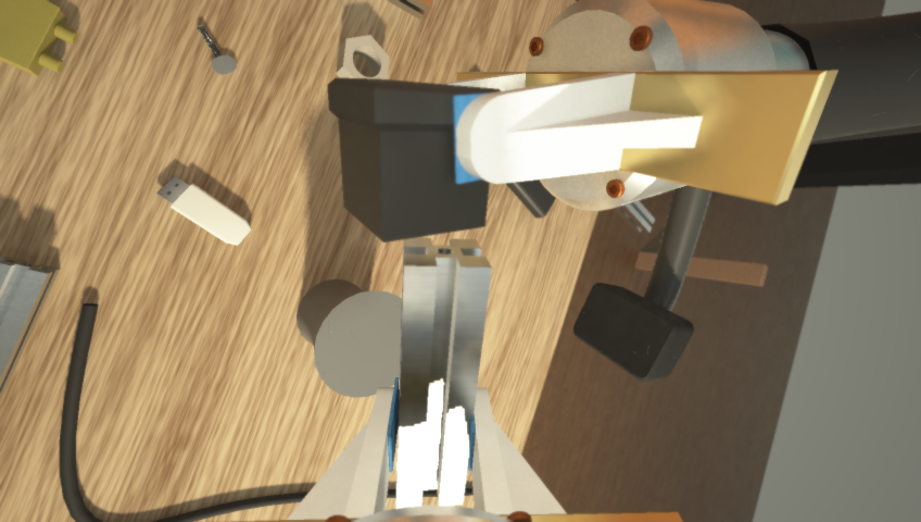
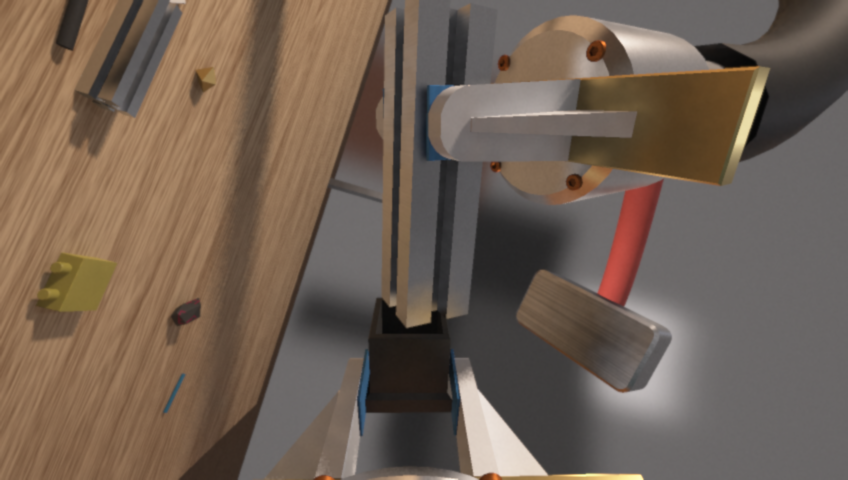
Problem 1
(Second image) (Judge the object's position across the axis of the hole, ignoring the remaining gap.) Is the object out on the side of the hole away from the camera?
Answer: No
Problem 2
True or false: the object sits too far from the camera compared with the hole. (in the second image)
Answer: False
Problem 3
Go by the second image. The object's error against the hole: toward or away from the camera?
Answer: Toward
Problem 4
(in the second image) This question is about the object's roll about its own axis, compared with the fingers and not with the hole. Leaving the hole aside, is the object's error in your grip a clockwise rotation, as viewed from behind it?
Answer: Yes
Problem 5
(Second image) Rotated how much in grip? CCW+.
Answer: -5.2°
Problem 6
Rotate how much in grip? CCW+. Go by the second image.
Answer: +5.2°
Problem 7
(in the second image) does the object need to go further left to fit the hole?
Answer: yes
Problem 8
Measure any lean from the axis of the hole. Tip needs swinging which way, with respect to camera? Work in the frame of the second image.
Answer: Away from the camera.
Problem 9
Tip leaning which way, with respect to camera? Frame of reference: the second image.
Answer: Toward the camera.
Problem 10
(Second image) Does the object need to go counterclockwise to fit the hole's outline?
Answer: No
